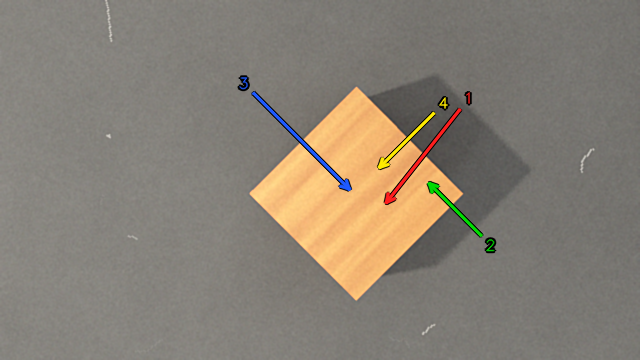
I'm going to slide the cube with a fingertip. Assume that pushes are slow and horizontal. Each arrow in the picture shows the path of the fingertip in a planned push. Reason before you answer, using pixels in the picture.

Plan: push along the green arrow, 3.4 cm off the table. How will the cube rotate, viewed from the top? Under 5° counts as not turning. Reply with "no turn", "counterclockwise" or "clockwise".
Center of mass: (353, 192)
Path: (480, 235) to (429, 183)
Looking along the push, its line passes 2.1 cm right of the center of mass.
Pushing on the right turns it counterclockwise.
Answer: counterclockwise
